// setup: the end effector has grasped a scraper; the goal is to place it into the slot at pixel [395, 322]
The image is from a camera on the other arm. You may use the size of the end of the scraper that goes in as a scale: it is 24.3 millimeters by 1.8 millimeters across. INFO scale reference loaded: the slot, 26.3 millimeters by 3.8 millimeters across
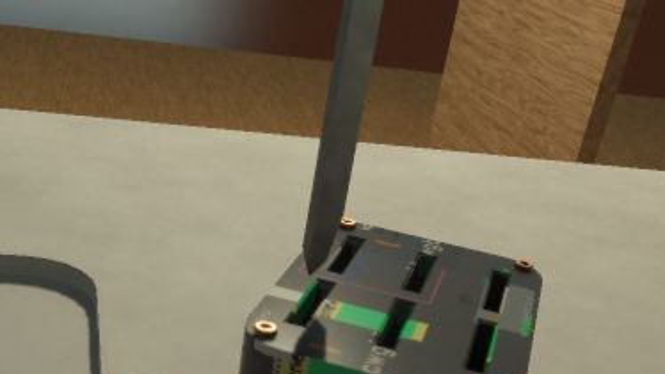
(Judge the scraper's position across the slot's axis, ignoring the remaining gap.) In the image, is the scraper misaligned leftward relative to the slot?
Yes
